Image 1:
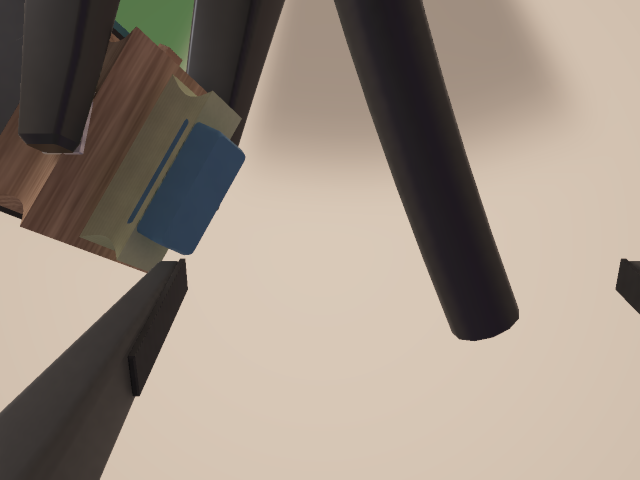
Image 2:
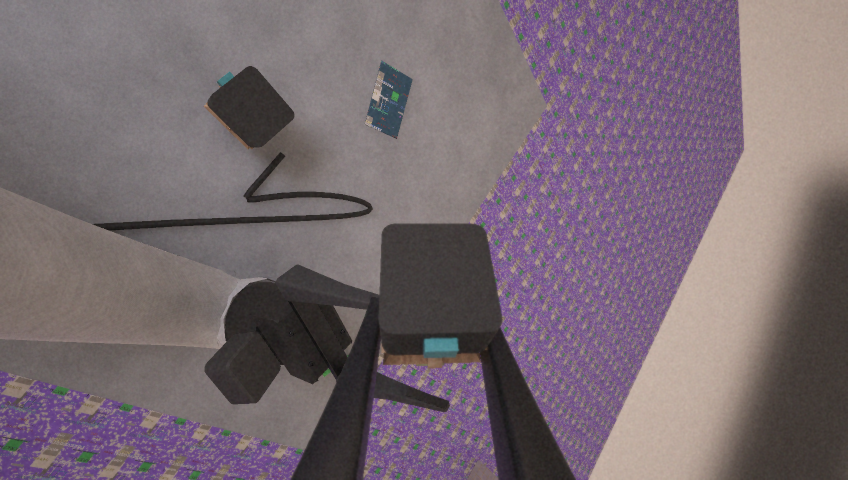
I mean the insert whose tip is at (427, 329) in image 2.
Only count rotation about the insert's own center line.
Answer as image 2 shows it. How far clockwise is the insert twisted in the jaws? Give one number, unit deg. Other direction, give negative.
-3.9
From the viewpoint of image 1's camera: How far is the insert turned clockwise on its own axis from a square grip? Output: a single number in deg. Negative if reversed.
+3.9
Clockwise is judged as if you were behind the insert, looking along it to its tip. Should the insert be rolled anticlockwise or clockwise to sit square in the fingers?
clockwise
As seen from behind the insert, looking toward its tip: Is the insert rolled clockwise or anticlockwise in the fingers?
anticlockwise
